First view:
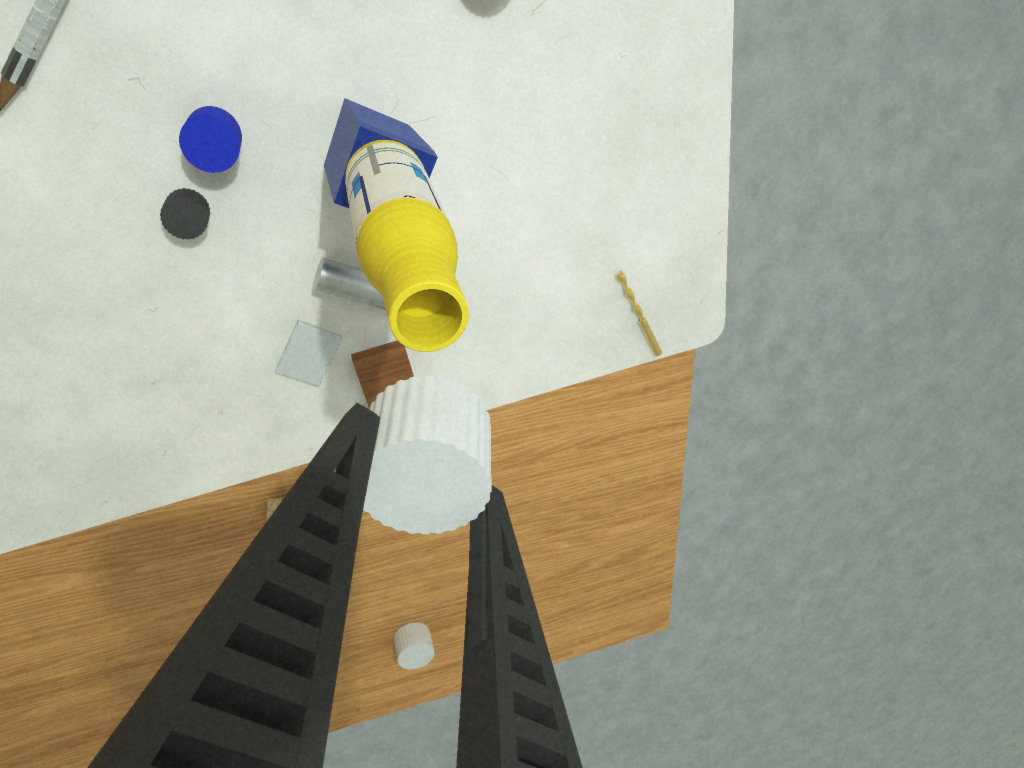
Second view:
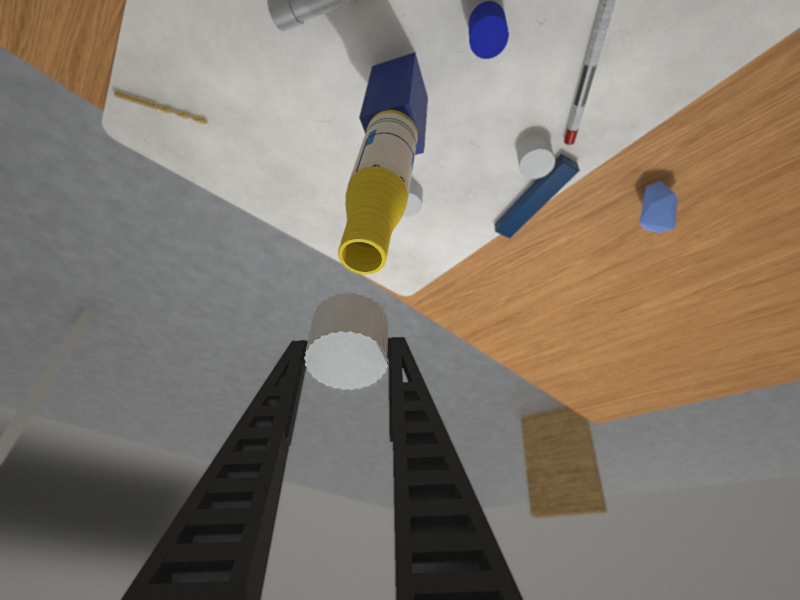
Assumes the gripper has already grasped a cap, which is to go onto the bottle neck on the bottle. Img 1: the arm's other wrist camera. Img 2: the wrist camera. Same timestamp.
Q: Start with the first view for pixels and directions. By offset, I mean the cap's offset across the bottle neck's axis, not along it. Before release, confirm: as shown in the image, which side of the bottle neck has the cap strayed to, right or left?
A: Left
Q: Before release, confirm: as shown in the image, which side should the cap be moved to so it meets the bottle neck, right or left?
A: Right
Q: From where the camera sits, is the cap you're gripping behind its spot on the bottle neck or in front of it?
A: Behind
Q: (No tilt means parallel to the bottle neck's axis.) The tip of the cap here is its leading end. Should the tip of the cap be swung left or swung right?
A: It should be swung left.
